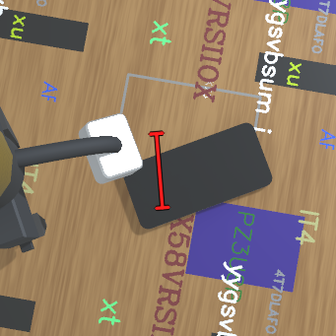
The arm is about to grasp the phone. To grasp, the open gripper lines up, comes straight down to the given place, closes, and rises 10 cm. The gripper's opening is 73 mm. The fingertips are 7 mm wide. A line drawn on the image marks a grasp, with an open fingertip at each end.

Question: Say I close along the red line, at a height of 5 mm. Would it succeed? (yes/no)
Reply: no
